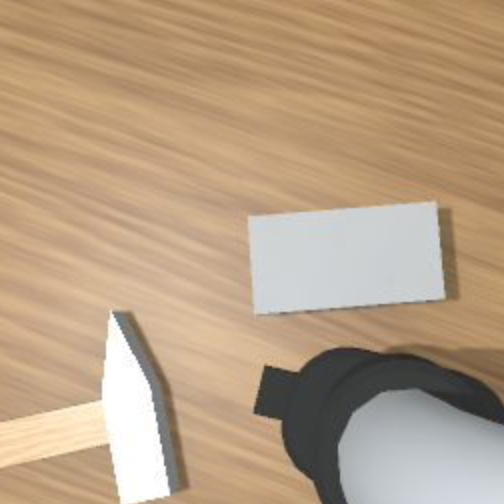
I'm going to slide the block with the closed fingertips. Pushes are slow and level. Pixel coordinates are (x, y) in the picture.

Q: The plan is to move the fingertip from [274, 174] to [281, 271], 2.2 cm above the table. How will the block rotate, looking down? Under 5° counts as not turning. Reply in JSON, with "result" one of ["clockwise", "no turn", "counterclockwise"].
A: {"result": "counterclockwise"}
